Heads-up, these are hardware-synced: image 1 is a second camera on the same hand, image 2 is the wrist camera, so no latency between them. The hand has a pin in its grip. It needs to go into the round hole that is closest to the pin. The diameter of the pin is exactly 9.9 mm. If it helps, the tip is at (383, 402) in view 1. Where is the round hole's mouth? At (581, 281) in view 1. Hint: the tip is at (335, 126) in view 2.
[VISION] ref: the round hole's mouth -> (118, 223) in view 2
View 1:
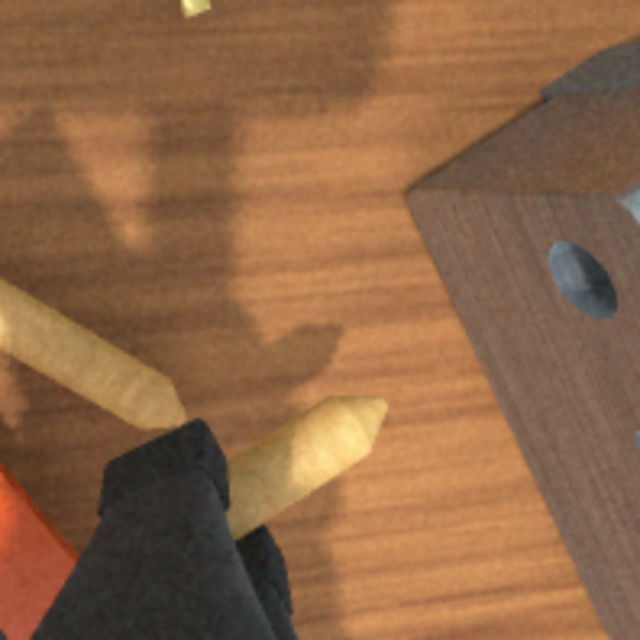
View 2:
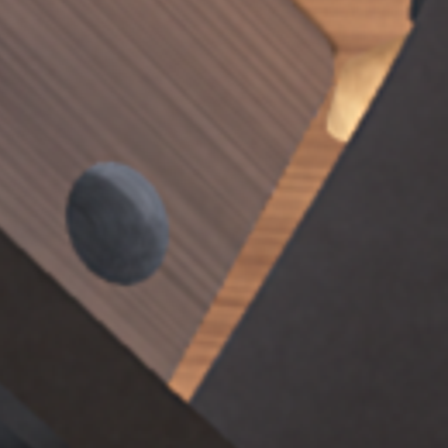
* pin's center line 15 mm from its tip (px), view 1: (294, 460)
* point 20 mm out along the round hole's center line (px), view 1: (464, 358)
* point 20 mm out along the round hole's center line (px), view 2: (239, 168)
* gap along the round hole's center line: 32.7 mm
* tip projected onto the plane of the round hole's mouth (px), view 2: (127, 220)
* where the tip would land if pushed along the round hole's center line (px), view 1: (575, 276)
